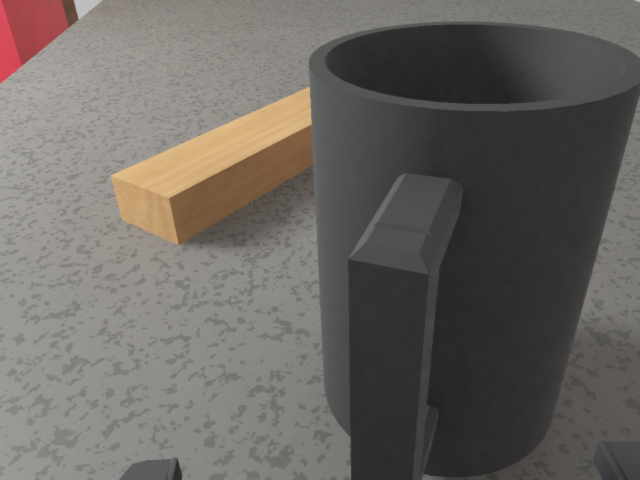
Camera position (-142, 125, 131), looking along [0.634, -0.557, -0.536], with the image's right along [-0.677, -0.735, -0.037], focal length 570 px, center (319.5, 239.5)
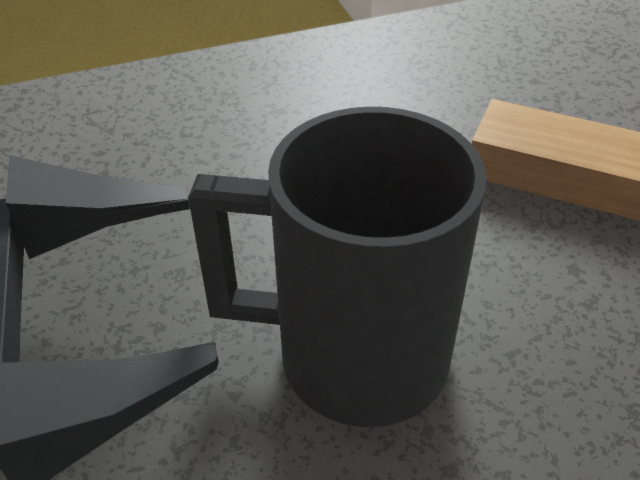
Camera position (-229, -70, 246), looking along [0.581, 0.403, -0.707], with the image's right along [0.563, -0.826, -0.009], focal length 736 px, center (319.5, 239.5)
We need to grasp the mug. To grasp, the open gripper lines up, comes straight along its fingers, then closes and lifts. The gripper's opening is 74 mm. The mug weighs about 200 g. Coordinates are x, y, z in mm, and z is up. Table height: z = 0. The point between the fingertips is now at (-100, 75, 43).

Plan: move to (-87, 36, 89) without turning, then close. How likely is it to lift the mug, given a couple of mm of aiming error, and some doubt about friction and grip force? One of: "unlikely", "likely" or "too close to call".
unlikely
